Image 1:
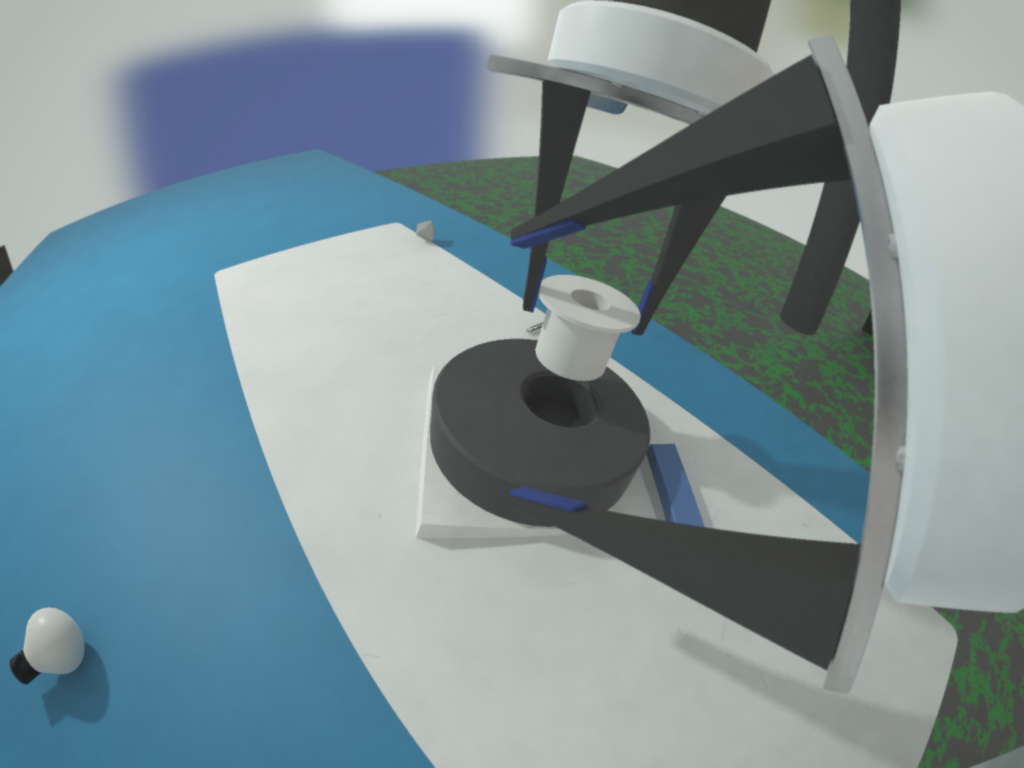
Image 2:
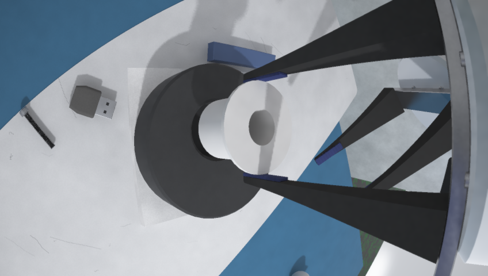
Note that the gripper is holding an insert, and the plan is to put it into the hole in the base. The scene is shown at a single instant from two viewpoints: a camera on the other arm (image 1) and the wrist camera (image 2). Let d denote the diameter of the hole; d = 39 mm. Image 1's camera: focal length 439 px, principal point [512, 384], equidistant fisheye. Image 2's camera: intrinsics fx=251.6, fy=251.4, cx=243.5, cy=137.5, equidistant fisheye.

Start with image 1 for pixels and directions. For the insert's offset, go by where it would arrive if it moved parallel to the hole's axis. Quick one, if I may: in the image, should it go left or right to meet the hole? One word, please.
right
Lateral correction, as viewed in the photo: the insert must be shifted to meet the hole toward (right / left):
Right
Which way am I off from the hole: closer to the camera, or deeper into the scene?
Deeper into the scene.
